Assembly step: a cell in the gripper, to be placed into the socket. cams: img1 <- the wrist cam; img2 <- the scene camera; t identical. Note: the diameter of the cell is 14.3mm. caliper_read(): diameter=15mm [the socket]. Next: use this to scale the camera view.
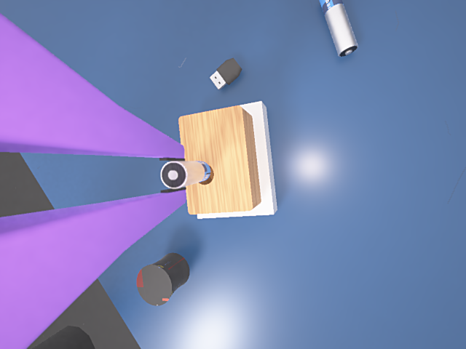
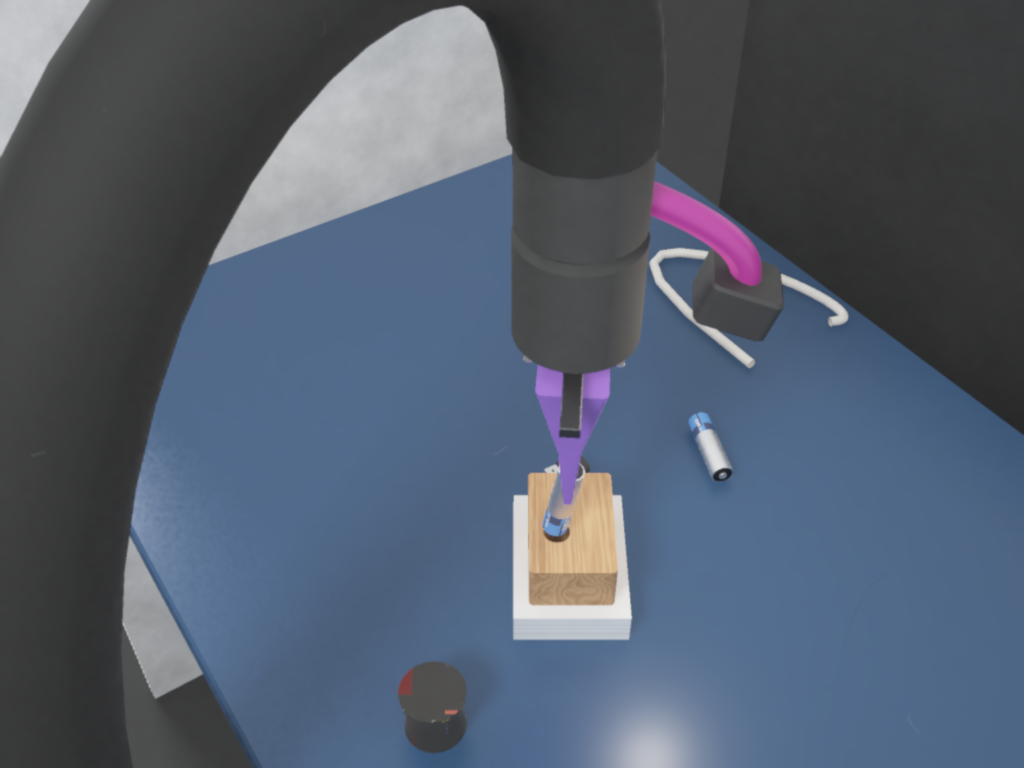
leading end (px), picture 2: (554, 526)
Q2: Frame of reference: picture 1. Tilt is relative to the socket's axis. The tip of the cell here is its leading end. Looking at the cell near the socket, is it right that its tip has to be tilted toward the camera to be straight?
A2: Yes
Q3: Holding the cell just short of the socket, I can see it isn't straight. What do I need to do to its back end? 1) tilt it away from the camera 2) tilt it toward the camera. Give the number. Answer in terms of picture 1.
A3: 1
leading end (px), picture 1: (200, 171)
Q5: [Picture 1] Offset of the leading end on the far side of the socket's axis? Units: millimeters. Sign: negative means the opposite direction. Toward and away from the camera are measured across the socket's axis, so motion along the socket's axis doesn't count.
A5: +1.3
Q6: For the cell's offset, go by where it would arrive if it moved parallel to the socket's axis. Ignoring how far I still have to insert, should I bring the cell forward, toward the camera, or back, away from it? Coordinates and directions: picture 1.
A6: I should bring it forward.
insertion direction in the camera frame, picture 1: [0.29, -0.02, 0.96]
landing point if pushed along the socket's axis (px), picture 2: (554, 528)
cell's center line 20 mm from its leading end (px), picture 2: (561, 504)
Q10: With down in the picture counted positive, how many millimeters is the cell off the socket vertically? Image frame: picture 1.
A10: -2.4 mm
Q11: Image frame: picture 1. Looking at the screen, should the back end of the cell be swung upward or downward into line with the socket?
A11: upward
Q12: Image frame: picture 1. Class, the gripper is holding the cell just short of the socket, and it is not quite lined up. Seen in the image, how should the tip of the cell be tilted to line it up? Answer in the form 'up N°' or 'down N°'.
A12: down 1.6°
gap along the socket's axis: 2.4 mm
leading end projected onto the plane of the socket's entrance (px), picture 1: (202, 171)
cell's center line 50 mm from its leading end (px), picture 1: (173, 175)
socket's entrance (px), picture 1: (204, 174)
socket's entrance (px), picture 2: (556, 532)
